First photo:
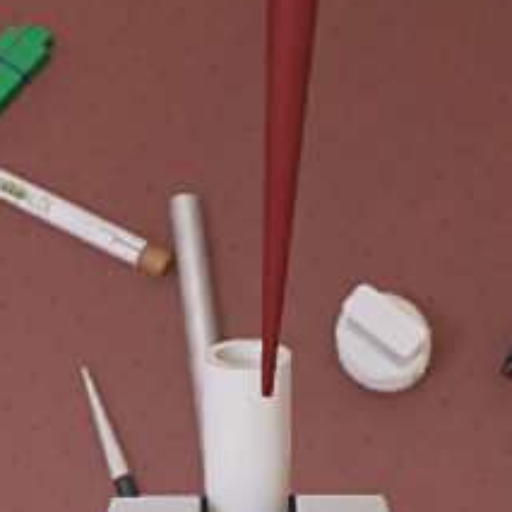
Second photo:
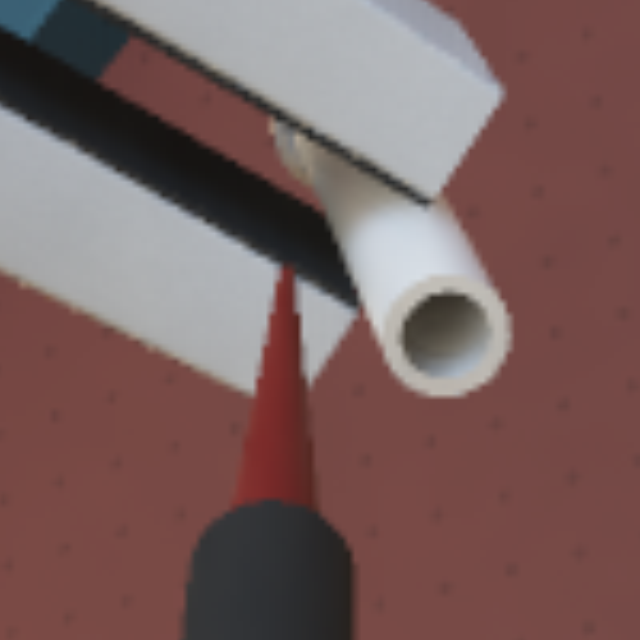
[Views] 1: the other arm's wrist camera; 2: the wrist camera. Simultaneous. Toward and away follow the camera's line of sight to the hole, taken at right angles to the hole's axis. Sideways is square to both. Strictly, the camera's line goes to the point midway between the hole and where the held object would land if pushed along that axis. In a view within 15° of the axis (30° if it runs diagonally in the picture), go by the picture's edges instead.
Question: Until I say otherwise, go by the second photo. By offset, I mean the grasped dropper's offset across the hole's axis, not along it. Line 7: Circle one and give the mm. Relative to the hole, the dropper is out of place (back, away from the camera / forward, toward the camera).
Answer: Forward, toward the camera, 8.2 mm

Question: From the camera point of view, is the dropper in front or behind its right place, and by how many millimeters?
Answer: In front, 8.2 mm

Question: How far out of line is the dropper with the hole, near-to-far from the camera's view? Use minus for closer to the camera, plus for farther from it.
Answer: -8.2 mm

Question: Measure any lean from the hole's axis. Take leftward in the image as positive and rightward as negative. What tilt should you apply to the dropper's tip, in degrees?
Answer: 6°

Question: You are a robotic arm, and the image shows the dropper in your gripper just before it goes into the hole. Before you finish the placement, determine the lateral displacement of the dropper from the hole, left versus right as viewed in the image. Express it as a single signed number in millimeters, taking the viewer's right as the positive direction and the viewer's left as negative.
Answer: -7.8 mm

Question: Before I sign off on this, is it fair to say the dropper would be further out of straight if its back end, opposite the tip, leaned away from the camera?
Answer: No

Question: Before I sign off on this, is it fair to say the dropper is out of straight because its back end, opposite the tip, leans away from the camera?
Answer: No

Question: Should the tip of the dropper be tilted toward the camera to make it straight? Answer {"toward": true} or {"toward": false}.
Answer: {"toward": true}
